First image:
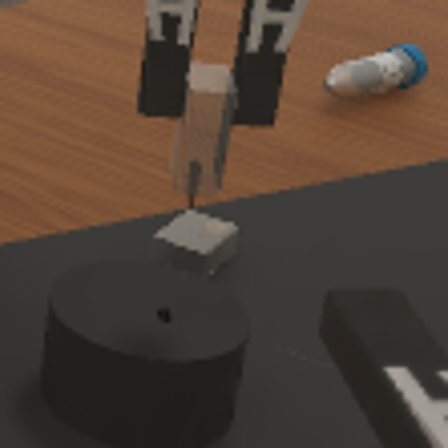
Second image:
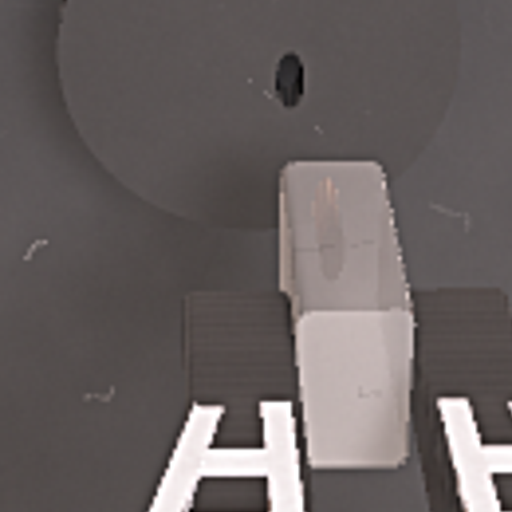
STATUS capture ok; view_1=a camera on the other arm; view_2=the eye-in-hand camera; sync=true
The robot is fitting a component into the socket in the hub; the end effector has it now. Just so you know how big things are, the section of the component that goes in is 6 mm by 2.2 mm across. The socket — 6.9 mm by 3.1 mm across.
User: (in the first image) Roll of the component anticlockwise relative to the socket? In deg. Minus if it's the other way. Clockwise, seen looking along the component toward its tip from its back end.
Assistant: -1
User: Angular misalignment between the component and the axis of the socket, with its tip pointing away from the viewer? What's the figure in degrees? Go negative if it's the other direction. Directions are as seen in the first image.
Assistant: 2
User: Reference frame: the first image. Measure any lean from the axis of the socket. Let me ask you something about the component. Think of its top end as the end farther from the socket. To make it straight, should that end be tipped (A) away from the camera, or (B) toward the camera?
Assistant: A
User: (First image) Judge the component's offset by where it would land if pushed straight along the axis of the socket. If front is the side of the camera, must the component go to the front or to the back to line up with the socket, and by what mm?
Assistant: To the front, 0.8 mm.
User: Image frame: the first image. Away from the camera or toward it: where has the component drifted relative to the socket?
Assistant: Away from it
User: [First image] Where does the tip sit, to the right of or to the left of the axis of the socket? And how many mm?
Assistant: right, 1.4 mm
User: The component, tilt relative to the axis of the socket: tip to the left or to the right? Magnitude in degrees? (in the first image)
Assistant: 0°
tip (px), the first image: [190, 200]
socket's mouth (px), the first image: [165, 315]
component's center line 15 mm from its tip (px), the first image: [200, 136]
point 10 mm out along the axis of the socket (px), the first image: [171, 275]
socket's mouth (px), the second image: [290, 80]
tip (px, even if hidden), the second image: [324, 203]
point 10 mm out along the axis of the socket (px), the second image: [296, 122]
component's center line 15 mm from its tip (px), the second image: [339, 295]
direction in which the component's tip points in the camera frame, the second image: [0.00, -0.45, 0.89]
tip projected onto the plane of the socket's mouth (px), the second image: [304, 75]
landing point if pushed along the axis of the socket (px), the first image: [172, 314]
